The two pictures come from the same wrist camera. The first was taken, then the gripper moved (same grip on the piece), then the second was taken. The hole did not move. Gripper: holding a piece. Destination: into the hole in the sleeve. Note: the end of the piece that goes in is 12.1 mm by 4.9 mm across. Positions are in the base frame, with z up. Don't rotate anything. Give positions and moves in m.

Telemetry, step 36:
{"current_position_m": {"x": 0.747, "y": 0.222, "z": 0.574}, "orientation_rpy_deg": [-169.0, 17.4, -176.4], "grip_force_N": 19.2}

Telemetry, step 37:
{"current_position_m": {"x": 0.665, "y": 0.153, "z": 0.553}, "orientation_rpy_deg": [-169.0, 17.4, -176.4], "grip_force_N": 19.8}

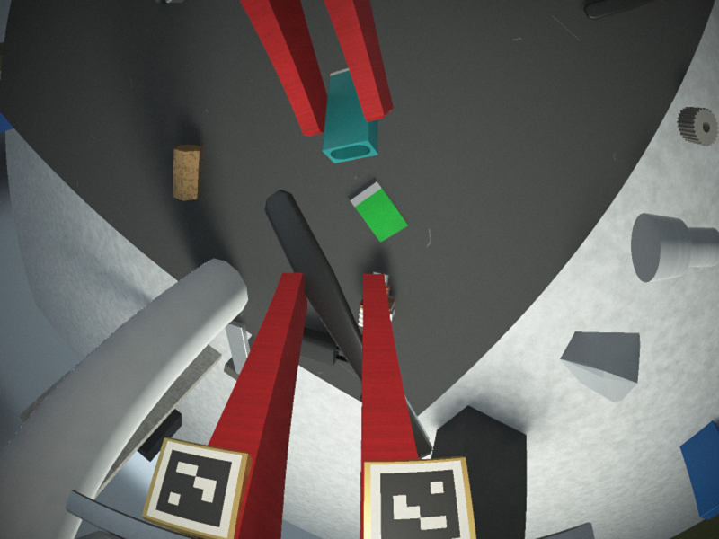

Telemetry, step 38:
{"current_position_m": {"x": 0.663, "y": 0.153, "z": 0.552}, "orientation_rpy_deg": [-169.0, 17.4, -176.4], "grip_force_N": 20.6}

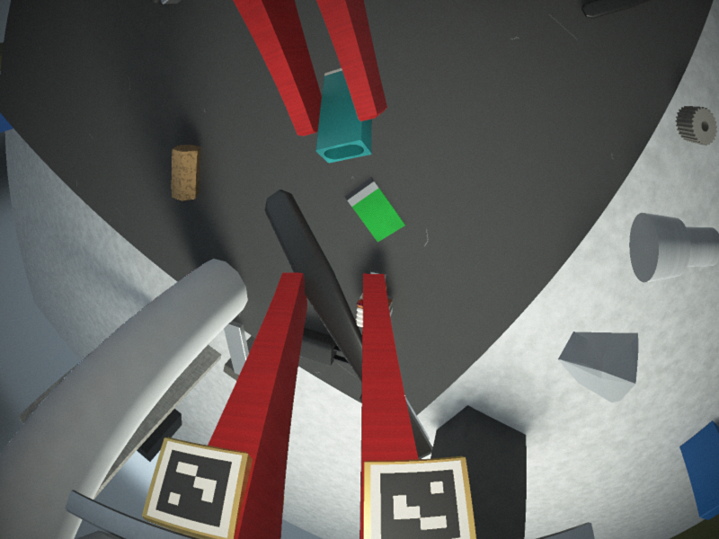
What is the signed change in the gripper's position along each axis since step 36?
{"x": -0.084, "y": -0.069, "z": -0.022}

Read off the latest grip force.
20.6 N

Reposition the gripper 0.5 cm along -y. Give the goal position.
{"x": 0.663, "y": 0.148, "z": 0.552}
